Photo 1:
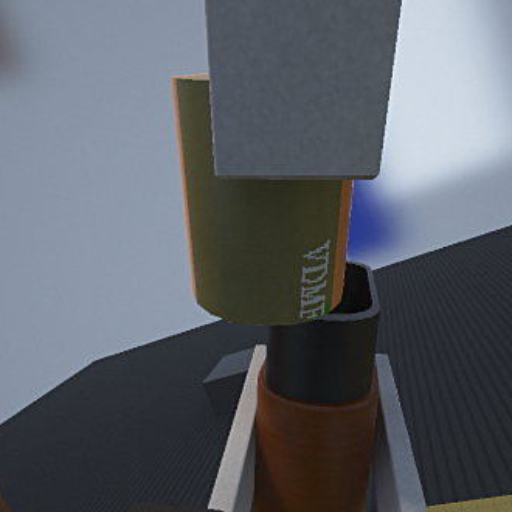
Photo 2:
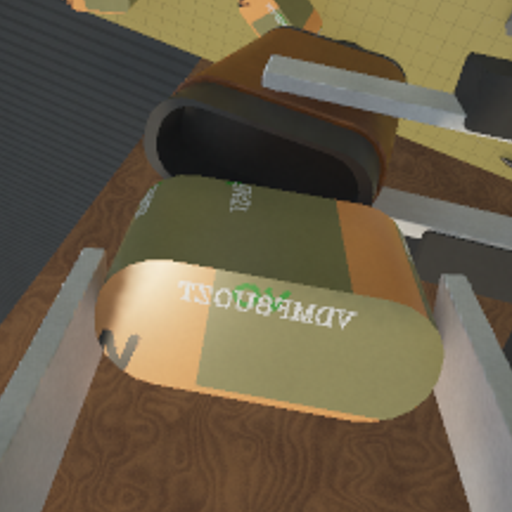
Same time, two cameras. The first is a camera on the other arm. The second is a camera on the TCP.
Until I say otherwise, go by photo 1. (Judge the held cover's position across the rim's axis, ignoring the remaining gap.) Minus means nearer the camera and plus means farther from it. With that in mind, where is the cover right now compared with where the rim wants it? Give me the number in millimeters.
-8.1 mm
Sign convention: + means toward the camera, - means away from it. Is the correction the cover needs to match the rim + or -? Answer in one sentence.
The correction is -.
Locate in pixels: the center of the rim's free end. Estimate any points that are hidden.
x=327, y=280
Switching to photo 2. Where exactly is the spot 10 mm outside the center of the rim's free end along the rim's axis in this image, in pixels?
x=239, y=186
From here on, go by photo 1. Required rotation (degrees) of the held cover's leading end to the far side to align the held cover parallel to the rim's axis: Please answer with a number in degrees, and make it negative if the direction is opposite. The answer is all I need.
-14
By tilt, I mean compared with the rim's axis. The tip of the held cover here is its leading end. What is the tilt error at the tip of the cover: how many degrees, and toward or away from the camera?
14° away from the camera
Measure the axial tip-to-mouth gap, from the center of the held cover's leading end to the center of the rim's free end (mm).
8.5 mm
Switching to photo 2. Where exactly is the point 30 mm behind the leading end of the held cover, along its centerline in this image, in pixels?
x=265, y=334
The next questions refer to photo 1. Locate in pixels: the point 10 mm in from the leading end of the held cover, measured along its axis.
x=277, y=201
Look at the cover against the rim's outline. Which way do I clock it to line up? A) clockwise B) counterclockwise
A
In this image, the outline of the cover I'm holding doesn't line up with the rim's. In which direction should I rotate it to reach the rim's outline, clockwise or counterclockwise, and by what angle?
Clockwise, 6°.
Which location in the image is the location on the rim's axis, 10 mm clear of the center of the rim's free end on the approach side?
x=331, y=238
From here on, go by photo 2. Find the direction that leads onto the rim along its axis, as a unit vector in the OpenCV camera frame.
[0.33, -0.34, 0.88]
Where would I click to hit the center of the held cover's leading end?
x=268, y=242
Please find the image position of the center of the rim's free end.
x=252, y=169
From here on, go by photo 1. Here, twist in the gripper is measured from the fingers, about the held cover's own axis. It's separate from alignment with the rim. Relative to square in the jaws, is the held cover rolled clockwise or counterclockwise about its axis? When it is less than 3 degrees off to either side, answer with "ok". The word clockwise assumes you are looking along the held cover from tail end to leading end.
Clockwise
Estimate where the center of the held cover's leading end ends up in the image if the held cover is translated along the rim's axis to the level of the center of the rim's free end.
x=275, y=287
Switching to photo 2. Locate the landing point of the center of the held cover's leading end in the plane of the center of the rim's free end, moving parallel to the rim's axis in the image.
x=278, y=225
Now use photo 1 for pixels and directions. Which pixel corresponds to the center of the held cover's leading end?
x=276, y=248
